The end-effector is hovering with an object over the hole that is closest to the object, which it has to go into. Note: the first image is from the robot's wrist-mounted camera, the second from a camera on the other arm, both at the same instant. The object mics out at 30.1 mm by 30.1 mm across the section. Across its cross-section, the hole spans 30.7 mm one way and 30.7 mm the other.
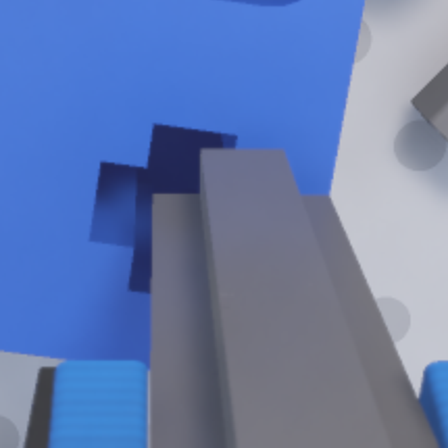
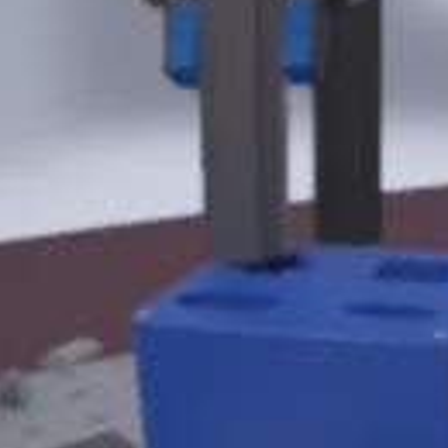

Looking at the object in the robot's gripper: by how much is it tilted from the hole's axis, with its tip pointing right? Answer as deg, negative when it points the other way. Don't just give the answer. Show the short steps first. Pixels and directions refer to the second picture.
Tip at (247, 254)
50 mm back along its center line: (244, 120)
If it were straight, that would be at (243, 120)
The difference has a component of 0.9 px right
At about 2.76 px/mm, that's 0.9 / 2.76 = 0.3 mm
Its rear end leans asin(0.3 / 50) = 0° that way
So: 0
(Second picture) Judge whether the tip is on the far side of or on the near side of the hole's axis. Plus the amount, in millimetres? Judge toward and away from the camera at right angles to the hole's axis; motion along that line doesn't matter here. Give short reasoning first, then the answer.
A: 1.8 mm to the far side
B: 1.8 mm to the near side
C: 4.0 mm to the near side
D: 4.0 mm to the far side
The second picture: tip at (247, 254), hole at (272, 263)
The first picture: tip at (239, 231), hole at (182, 213)
Let g be the gap along the axis, d the offset away from the second picture's camera, and s the offset to the right in the second picture
s ≈ -9.3 mm
In the second picture it looks 3.6 mm out along the axis: 0.97 g + 0.26 d = 3.6
In the first picture it looks 3.7 mm out along the axis: 0.35 g + 0.93 d + 0.1 s = 3.7
Solving: g = 2.6 mm, d = 4.0 mm
So: D
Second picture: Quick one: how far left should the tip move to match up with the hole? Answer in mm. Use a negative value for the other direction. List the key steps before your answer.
Tip at (247, 254), hole at (272, 263)
Gap along the axis ≈ 2.8 mm
Pushed straight in, it lands at (247, 261)
Its miss has a component of 25.0 px left
Scale that way ≈ 2.68 px/mm
Offset = 25.0 / 2.68 = 9.3 mm
So: -9.3
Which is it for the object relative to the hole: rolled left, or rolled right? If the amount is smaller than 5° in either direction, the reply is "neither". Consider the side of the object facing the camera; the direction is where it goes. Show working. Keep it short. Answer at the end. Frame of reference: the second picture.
Across its tip, its midline runs from (211, 253) to (284, 254)
Matched to the hole, that would run from (213, 252) to (282, 256)
So it's rolled about 8° right
So: Right
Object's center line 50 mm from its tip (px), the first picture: (267, 376)
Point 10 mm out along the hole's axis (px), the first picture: (183, 235)
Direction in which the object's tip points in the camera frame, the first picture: [0.00, -0.15, 0.99]
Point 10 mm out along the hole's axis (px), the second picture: (272, 236)
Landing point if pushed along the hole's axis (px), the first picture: (238, 225)
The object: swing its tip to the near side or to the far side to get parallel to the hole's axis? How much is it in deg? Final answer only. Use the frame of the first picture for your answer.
0°
